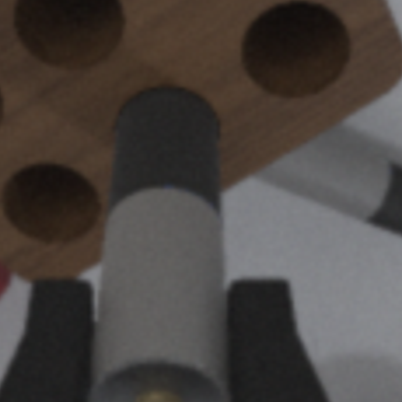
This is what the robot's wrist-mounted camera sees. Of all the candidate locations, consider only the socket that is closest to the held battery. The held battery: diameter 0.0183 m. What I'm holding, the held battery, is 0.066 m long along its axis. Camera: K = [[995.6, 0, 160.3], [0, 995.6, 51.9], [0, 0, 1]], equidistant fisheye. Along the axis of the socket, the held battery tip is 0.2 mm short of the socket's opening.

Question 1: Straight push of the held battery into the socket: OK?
Yes. It's lined up and straight, so guide it straight in.

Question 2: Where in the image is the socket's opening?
x=167, y=131

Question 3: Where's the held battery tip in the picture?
x=167, y=132

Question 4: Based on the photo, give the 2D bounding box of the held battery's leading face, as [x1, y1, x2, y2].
[116, 87, 218, 173]

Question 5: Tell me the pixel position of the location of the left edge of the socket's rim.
x=114, y=129

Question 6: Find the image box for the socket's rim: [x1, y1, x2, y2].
[114, 85, 220, 175]

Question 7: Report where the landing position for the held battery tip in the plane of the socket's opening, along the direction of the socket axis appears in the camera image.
x=167, y=131

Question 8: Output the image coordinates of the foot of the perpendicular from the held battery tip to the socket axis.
x=167, y=132
